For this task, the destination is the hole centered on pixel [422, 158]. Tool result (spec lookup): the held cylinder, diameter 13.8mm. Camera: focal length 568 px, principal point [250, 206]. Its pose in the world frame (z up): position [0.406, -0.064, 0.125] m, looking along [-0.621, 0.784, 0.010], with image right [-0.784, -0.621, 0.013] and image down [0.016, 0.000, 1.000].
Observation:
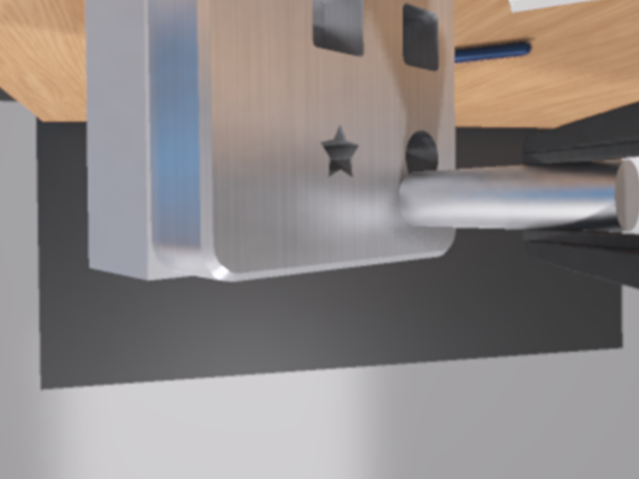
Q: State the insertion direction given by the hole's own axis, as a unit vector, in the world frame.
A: [0.00, 1.00, 0.00]

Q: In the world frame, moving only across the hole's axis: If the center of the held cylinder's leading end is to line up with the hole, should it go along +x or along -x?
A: -x

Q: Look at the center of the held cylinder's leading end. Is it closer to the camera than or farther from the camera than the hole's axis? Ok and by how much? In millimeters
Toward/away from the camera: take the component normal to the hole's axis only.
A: Closer, 3.9 mm

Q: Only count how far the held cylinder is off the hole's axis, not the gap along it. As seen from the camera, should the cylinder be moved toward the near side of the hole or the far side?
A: far

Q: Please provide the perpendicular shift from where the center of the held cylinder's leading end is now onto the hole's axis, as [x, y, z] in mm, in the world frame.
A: [-3.5, 0.0, -10.5]

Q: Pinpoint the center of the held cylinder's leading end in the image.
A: [415, 198]

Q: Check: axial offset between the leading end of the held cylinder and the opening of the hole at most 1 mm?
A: Yes

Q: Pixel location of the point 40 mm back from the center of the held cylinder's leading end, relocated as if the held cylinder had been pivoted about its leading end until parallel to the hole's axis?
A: [584, 196]
